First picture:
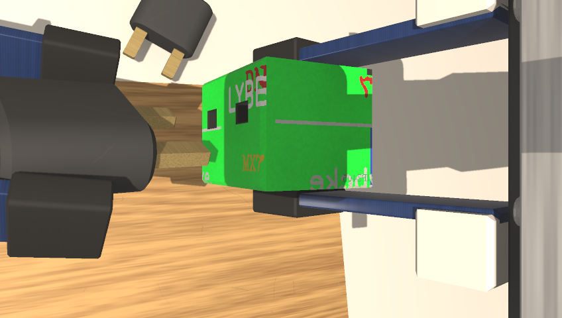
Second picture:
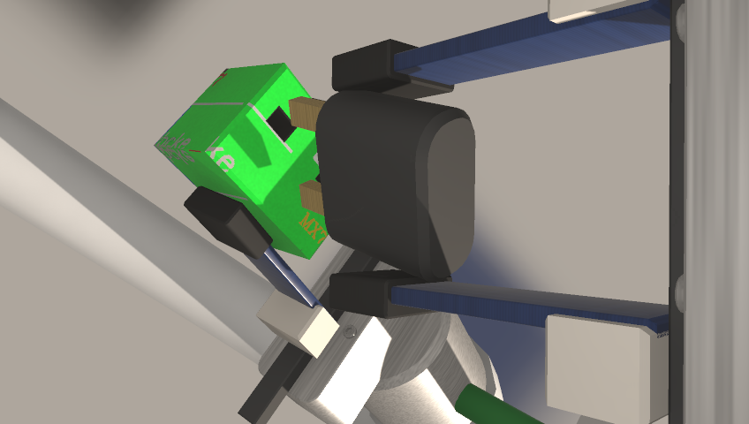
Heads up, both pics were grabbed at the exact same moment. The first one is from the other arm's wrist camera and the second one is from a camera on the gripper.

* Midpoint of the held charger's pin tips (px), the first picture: (187, 134)
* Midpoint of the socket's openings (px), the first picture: (225, 116)
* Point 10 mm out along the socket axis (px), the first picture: (191, 114)
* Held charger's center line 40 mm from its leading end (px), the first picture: (28, 134)
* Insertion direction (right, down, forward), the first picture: [0.88, 0.00, 0.48]
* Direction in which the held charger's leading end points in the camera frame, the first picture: [0.78, -0.03, 0.63]
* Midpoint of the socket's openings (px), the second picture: (306, 153)
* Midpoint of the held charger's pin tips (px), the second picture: (300, 152)
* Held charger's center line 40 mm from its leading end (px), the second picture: (423, 192)
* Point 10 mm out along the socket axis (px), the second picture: (328, 155)
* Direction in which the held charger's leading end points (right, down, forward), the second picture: [-0.72, -0.27, 0.64]
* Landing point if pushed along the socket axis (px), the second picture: (280, 151)
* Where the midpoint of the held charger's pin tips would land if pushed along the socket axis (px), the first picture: (217, 135)
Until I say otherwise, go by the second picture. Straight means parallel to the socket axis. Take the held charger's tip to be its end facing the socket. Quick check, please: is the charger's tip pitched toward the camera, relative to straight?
Yes
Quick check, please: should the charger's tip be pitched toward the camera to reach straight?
No
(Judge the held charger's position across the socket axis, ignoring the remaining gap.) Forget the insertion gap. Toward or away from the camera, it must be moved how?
Away from the camera
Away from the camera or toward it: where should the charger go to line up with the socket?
Away from it
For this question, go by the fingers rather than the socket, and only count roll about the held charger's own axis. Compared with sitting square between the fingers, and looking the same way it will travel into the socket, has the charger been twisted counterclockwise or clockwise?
counterclockwise
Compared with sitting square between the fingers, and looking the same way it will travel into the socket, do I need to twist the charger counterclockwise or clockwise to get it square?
clockwise
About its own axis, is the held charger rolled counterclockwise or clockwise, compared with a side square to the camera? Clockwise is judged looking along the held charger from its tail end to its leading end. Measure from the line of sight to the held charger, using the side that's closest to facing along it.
Counterclockwise
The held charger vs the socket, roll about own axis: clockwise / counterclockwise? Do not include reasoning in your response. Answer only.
Clockwise
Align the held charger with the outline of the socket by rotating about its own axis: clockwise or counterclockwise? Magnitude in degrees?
Counterclockwise, 29.2 degrees
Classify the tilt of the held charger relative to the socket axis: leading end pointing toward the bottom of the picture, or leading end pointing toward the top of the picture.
Up
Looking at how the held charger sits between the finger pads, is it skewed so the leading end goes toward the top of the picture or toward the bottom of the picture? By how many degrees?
Up, 15.5 degrees
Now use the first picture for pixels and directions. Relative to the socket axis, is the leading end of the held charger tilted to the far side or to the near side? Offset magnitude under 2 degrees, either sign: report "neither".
Far side
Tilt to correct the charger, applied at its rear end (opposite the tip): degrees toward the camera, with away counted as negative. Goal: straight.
-10.3°
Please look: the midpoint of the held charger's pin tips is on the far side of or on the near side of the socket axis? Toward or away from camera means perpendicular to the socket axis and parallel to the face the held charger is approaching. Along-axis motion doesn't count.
Far side
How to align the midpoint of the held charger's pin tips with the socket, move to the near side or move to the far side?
Near side
